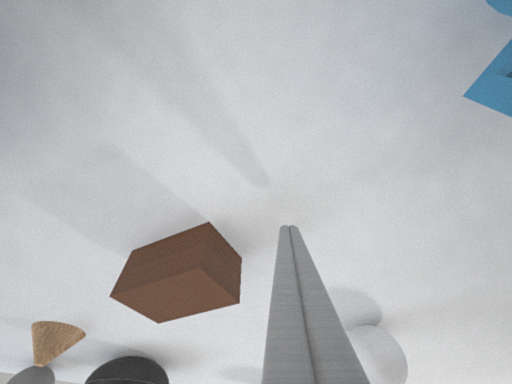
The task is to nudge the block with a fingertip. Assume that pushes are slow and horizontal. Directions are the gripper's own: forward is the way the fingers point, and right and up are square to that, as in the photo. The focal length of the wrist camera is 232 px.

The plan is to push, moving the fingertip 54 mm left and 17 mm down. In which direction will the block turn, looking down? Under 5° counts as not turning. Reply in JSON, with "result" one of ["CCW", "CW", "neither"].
{"result": "CCW"}

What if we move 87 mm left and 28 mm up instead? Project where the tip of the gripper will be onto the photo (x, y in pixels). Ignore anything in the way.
(126, 191)

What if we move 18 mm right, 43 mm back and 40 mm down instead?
(322, 334)

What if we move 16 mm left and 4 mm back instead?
(261, 233)
